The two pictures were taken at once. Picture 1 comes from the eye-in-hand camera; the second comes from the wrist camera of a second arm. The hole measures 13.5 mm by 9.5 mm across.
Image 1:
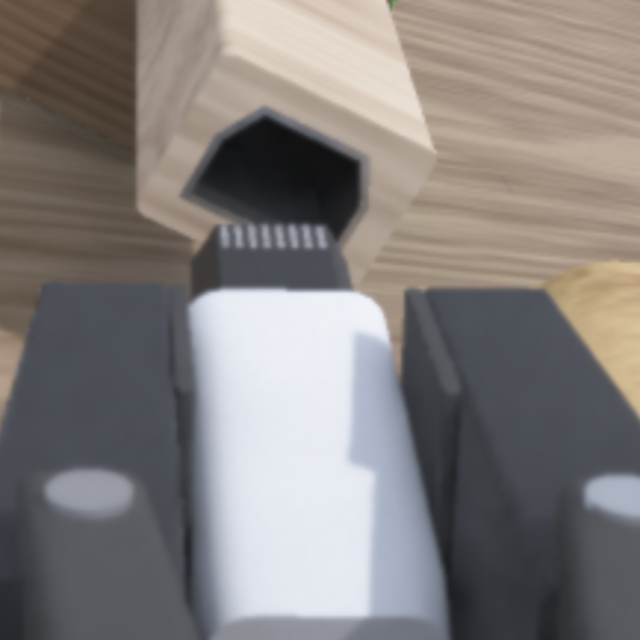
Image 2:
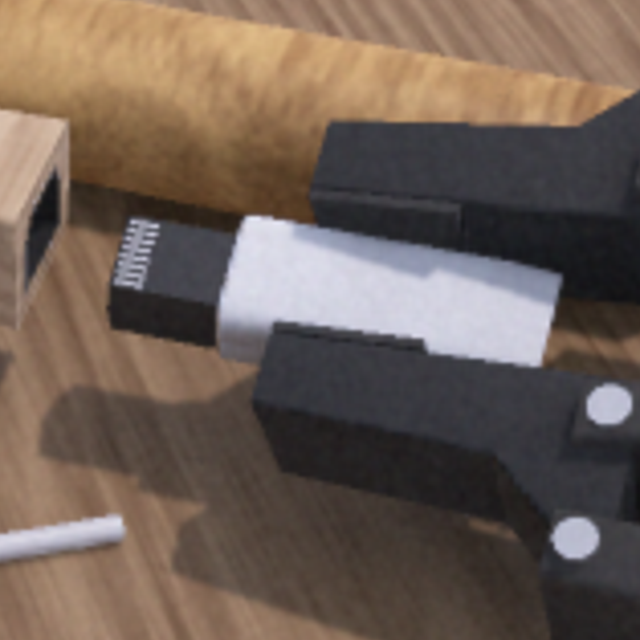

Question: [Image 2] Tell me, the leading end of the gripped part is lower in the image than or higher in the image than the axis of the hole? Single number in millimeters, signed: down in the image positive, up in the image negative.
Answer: 3.1
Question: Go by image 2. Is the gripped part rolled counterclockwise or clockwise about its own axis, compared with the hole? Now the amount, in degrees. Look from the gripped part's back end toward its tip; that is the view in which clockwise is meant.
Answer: counterclockwise, 27 degrees
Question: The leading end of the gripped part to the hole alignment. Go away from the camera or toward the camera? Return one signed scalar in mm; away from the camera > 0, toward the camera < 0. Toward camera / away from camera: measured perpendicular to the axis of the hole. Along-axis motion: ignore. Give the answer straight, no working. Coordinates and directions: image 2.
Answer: -2.1
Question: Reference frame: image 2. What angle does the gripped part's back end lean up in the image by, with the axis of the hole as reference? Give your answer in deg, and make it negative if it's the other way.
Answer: 0
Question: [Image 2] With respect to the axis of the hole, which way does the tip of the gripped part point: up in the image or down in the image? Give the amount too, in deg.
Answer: 0 degrees
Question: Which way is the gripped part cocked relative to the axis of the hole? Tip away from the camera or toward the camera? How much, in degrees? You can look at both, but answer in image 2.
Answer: toward, 1 degree
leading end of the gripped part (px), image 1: (268, 270)
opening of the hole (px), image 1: (286, 182)
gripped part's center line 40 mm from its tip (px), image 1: (311, 586)
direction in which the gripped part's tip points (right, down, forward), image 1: [-0.01, -0.40, 0.92]
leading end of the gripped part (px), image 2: (120, 266)
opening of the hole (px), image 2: (42, 225)
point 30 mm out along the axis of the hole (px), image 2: (287, 269)
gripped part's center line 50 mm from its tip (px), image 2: (542, 345)
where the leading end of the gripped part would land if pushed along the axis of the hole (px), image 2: (41, 251)
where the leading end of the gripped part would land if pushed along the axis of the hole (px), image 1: (261, 214)
